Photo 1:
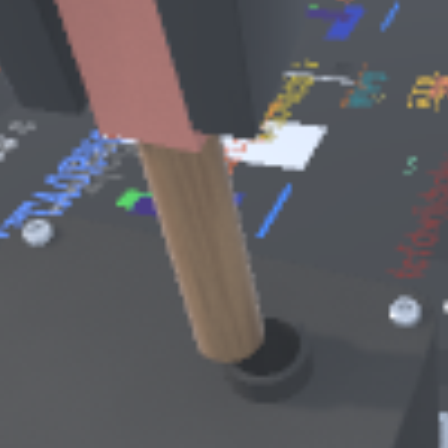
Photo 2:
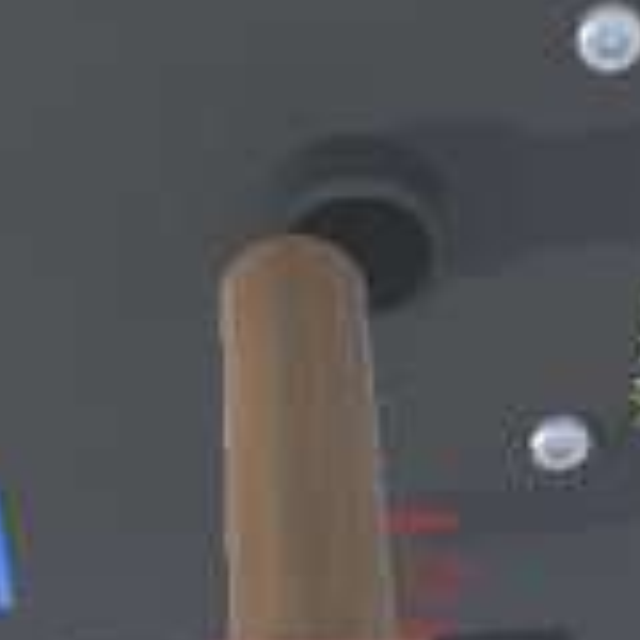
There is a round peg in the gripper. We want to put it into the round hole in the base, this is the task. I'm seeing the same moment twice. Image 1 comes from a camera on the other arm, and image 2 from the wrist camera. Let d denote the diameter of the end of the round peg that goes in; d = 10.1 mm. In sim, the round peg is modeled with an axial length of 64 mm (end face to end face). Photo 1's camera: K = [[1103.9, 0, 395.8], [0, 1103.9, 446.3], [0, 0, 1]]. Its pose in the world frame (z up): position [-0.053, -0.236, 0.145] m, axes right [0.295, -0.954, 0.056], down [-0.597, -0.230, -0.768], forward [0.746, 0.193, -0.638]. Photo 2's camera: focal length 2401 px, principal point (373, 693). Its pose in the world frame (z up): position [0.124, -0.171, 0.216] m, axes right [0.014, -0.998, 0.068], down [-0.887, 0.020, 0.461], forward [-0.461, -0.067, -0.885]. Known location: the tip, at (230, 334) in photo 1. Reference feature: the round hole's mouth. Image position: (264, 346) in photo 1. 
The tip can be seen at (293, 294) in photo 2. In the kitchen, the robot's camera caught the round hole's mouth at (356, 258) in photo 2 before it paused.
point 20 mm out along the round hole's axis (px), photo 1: (242, 258)
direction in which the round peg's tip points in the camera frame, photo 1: [0.04, 0.55, 0.84]
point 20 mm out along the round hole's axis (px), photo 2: (373, 447)
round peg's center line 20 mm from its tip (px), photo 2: (304, 479)
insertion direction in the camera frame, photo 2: [-0.06, -0.74, 0.67]
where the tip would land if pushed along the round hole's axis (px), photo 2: (291, 271)
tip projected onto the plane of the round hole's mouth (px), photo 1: (233, 345)
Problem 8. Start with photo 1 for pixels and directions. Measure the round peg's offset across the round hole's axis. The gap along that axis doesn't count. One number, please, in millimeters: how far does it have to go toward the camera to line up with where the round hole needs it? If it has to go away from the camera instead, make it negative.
+1.6 mm
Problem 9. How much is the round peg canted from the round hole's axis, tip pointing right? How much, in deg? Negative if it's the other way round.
-1
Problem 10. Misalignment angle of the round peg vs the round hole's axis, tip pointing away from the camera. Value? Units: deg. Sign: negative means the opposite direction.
-2
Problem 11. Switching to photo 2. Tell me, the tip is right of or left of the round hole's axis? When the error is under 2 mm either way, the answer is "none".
left
